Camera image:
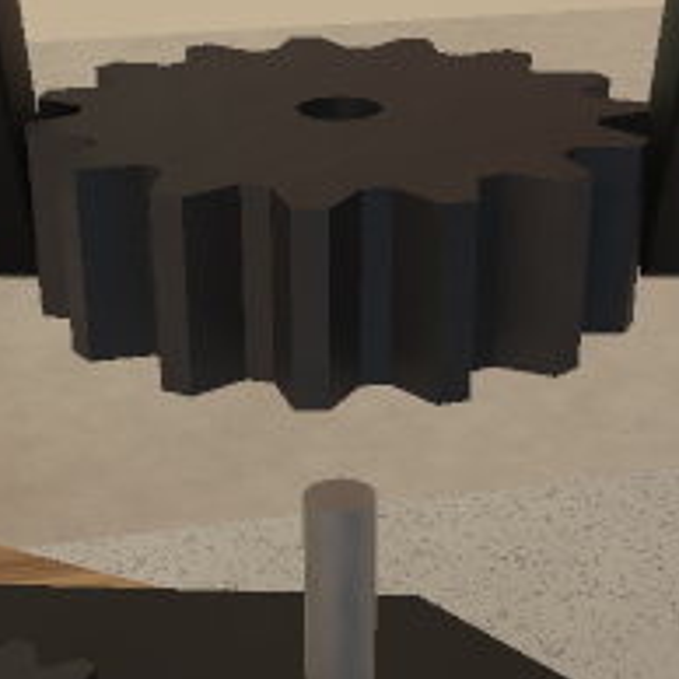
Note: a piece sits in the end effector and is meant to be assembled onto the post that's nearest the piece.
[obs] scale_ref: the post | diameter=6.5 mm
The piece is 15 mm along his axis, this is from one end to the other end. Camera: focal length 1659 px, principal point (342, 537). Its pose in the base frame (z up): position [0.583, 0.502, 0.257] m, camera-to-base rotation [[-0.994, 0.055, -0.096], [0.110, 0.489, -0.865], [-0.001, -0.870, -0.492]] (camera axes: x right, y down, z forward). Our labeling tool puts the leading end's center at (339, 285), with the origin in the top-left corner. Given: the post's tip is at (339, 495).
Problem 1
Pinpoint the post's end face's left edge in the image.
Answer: (302, 495)

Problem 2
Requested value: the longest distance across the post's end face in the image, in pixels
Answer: 74

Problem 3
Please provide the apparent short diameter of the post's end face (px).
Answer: 35

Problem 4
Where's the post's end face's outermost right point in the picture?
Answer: (376, 495)

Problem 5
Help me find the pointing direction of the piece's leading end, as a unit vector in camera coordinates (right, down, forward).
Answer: [0.00, 0.87, 0.50]

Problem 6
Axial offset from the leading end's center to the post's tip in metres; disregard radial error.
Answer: 0.0196 m

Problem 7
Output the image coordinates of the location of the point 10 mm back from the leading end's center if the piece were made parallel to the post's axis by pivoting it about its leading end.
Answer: (339, 165)

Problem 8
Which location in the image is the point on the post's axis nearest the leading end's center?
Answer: (339, 284)

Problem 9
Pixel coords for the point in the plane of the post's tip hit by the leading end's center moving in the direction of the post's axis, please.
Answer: (339, 495)

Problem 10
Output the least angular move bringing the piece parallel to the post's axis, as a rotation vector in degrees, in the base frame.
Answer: [0, 0, 0]

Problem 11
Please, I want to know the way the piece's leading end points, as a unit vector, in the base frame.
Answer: [0.00, 0.00, -1.00]
